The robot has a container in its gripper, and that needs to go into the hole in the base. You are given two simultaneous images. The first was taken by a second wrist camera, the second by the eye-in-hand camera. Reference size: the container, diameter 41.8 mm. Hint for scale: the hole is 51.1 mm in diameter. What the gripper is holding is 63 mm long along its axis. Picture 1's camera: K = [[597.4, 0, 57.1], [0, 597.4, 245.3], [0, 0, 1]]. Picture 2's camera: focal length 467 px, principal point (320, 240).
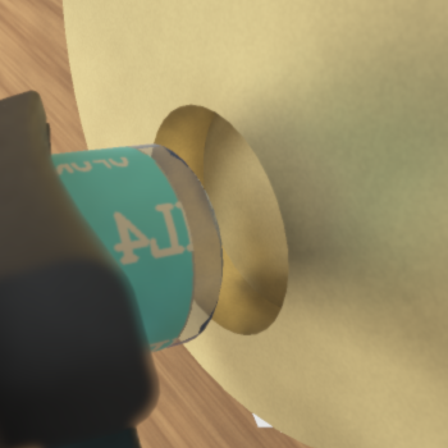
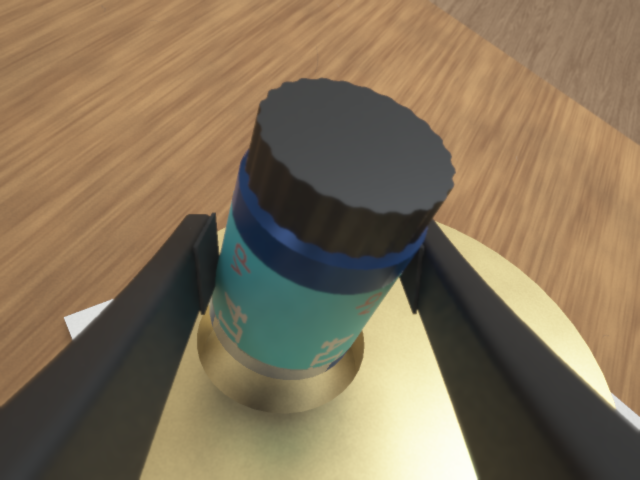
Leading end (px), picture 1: (163, 243)
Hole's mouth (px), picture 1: (208, 222)
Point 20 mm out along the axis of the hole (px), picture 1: (125, 249)
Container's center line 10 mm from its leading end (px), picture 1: (122, 251)
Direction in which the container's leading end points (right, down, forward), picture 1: [0.91, -0.16, 0.39]
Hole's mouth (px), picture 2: (282, 334)
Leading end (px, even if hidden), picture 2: (282, 313)
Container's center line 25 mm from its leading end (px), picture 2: (306, 260)
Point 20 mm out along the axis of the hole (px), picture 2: (287, 291)
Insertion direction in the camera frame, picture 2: [-0.13, 0.73, 0.67]
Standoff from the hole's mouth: 12 mm
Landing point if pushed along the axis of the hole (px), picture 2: (279, 338)
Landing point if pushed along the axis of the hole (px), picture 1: (212, 227)
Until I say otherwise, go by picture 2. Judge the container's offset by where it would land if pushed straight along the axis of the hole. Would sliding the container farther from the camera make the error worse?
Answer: No
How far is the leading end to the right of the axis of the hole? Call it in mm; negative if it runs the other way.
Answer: -1
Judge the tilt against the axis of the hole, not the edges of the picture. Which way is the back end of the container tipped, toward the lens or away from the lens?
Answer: Toward the lens
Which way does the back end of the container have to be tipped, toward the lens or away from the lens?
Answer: Away from the lens
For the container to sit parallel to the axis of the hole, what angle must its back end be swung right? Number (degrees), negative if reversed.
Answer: -10
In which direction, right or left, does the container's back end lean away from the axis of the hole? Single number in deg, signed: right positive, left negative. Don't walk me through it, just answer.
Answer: 10
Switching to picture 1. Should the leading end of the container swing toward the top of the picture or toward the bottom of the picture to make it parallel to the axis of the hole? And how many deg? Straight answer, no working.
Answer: 6 degrees up
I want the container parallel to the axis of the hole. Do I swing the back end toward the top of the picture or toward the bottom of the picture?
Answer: Down
